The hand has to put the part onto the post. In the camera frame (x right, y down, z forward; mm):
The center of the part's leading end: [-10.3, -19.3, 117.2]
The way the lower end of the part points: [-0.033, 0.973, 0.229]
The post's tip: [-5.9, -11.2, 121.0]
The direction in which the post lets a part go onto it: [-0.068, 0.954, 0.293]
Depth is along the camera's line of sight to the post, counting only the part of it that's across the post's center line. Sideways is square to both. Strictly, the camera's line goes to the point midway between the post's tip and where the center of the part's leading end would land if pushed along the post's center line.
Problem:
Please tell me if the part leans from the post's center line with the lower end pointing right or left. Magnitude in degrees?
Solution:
2° right

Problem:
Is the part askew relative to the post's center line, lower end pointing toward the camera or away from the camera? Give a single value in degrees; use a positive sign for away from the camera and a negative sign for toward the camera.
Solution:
-4

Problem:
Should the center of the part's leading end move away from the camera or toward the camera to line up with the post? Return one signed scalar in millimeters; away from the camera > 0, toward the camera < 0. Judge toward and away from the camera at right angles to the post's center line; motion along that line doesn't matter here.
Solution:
0.9

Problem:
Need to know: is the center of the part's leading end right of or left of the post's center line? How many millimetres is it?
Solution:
5.0 mm left
